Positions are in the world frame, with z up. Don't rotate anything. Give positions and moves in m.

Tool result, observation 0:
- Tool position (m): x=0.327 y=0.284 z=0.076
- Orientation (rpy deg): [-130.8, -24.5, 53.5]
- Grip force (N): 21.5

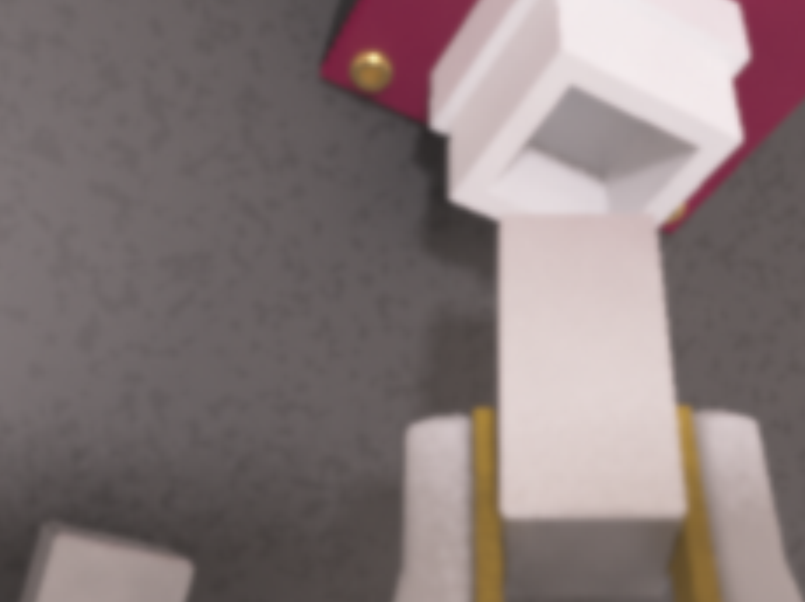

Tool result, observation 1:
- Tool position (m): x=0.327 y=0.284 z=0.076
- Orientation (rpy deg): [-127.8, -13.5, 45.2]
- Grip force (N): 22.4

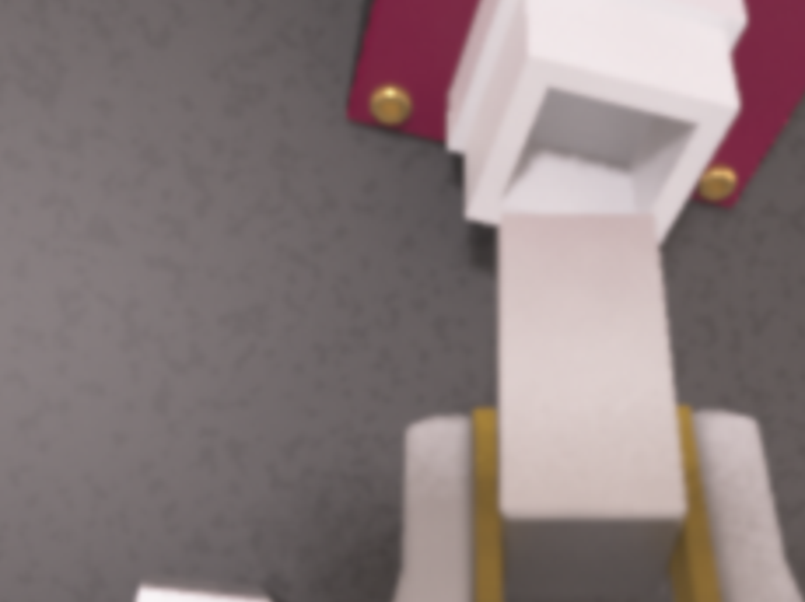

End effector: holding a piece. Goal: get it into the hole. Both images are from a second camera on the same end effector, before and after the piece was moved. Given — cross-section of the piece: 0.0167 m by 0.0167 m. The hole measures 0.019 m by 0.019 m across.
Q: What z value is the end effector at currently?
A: 0.076
